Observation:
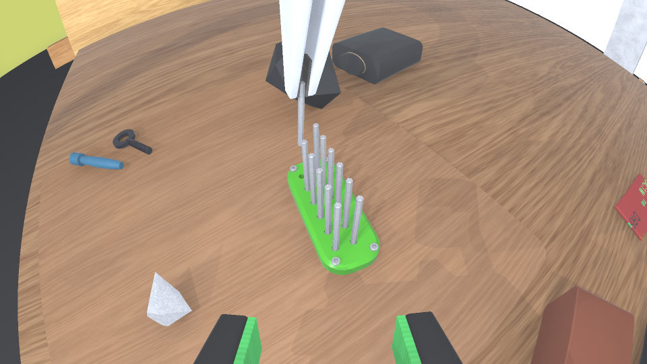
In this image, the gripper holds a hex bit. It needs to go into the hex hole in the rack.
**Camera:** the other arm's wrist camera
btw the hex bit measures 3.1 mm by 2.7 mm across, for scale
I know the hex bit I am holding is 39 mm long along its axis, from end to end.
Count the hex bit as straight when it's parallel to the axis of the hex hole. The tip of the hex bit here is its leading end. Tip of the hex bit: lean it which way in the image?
Right
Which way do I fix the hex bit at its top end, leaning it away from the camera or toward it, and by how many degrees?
Away from the camera, 4°
